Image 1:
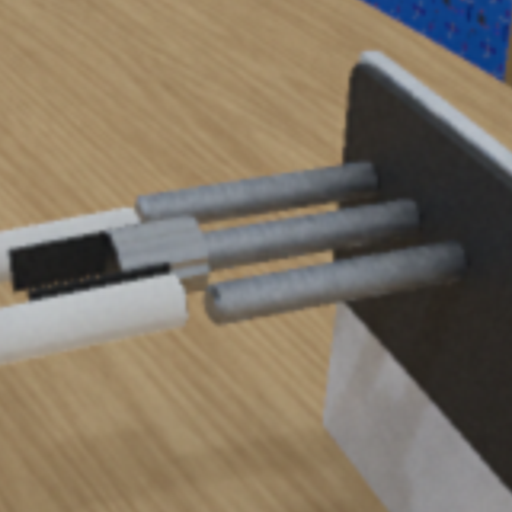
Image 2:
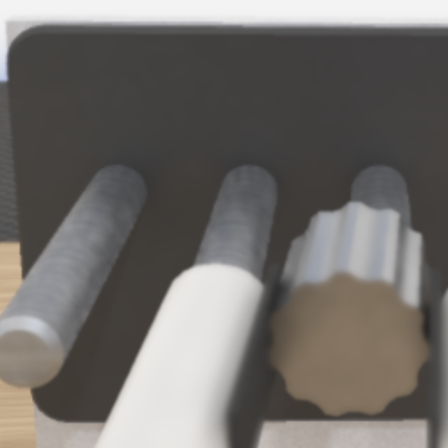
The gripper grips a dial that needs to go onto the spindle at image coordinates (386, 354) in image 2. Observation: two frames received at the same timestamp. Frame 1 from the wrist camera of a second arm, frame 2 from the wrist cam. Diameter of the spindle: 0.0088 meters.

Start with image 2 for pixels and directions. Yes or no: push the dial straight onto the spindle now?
No. Tilt the dial's back end 4° to the right and 3° nearer to the camera, pivoting on its leading end. Shift the dial 0.27 cm to the right and 1.12 cm further from the camera. Then slide it straight on.
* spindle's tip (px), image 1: (209, 305)
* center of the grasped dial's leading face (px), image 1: (196, 253)
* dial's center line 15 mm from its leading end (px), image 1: (125, 266)
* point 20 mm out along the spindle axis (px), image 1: (118, 322)
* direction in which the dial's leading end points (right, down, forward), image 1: [0.97, -0.22, 0.10]
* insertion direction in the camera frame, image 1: [0.96, -0.21, 0.19]
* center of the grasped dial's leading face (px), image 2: (359, 269)
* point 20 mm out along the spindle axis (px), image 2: (390, 442)
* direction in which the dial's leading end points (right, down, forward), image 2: [0.02, -0.33, 0.94]
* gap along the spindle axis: 0.21 cm
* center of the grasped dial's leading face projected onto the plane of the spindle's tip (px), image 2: (359, 262)
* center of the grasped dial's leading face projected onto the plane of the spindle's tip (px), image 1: (206, 251)
